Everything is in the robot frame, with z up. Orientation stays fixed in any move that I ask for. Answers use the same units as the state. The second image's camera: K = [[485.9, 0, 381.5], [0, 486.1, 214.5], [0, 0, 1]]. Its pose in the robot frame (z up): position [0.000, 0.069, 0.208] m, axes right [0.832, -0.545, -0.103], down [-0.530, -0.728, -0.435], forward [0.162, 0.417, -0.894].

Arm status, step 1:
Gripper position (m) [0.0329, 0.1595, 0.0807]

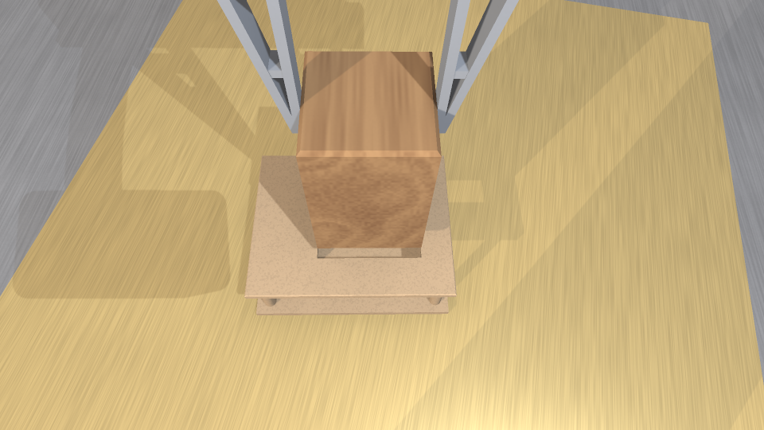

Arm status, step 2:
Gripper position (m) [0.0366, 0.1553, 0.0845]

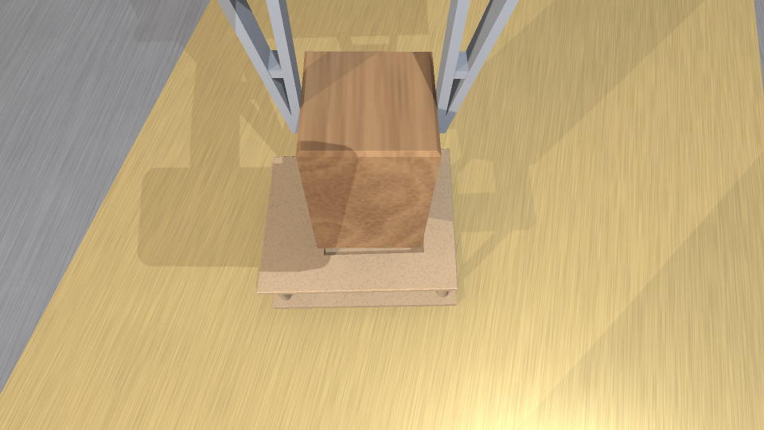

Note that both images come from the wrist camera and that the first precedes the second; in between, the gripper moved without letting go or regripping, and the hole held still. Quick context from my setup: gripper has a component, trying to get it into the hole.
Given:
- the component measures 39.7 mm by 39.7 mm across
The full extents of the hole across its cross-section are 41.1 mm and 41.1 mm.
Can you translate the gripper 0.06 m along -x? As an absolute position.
[-0.0234, 0.1553, 0.0845]
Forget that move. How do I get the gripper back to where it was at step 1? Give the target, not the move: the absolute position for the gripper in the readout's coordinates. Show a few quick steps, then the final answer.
Now at [0.0366, 0.1553, 0.0845]
Move by [-0.0037, 0.0042, -0.0038]
x: 0.0366 - 0.0037 = 0.0329
y: 0.1553 + 0.0042 = 0.1595
z: 0.0845 - 0.0038 = 0.0807
So: [0.0329, 0.1595, 0.0807]
